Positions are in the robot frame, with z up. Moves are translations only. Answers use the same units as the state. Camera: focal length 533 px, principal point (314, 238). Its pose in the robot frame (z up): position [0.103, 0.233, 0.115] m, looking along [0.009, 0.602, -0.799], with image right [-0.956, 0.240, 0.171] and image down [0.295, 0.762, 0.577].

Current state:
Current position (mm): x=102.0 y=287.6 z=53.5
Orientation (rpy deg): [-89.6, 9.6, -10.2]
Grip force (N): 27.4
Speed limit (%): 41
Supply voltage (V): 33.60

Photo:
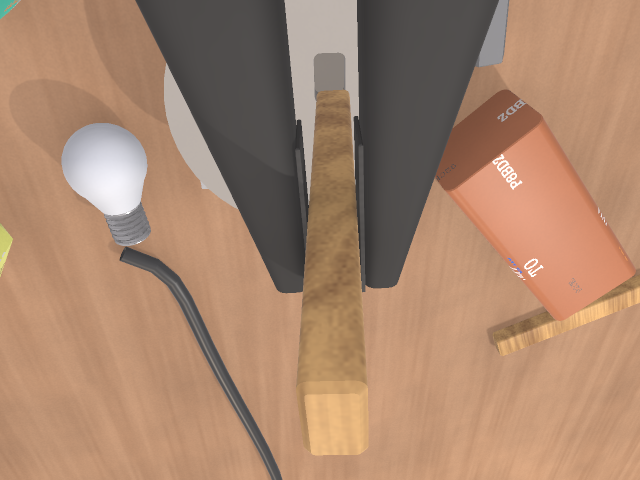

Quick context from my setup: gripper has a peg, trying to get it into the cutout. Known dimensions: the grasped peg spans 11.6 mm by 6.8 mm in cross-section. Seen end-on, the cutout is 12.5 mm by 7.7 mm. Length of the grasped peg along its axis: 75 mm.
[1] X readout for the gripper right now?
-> 102.0 mm
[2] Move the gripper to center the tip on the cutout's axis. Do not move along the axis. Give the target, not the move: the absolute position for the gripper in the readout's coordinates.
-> x=102.3 y=287.5 z=53.4
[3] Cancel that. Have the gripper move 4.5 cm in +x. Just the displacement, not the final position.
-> x=45.0 y=0.0 z=0.0
